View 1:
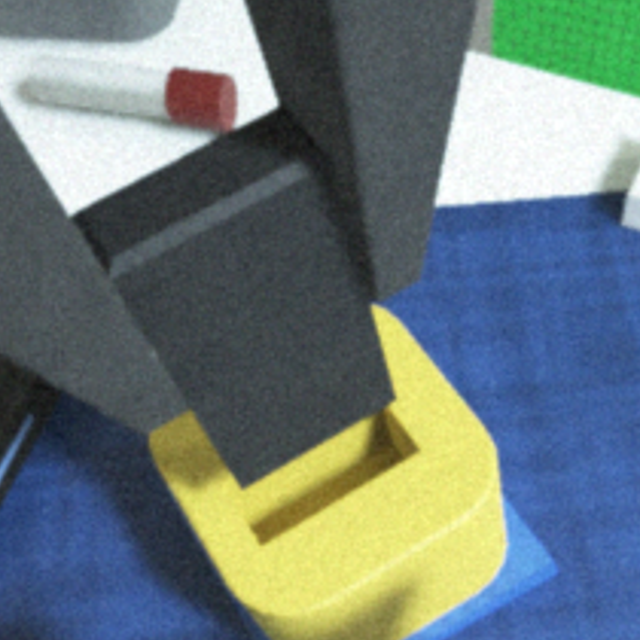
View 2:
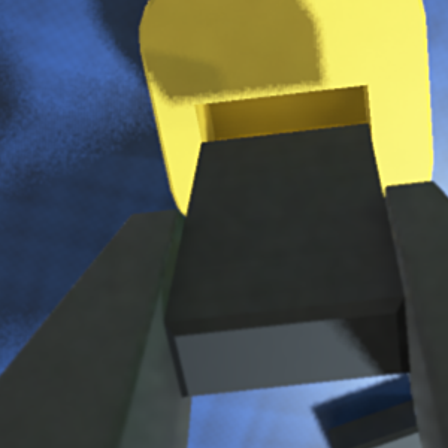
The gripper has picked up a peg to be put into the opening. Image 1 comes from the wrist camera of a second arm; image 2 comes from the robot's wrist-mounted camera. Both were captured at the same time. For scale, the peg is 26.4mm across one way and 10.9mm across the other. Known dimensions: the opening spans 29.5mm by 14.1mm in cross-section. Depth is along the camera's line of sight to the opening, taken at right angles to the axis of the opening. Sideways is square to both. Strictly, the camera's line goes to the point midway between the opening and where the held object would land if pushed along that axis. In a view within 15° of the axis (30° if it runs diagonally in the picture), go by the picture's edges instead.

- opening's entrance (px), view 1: (321, 467)
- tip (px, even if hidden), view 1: (305, 424)
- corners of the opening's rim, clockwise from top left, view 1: (220, 483), (377, 391), (422, 451), (260, 547)
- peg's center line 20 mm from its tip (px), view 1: (267, 339)
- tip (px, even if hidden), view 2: (289, 159)
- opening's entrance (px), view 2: (286, 132)
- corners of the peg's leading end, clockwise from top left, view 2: (210, 144), (361, 127), (365, 174), (219, 191)
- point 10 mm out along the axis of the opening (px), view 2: (286, 158)
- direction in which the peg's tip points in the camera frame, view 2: [-0.03, -0.45, 0.89]
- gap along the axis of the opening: 11.4 mm
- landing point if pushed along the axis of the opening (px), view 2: (288, 129)
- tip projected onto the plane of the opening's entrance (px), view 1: (322, 463)
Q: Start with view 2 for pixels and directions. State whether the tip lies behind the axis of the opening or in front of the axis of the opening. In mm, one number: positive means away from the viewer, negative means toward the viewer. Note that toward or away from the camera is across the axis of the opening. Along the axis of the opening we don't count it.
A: -0.5
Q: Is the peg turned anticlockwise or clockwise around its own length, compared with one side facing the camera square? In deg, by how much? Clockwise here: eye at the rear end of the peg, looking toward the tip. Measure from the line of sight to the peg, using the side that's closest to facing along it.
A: anticlockwise, 7°
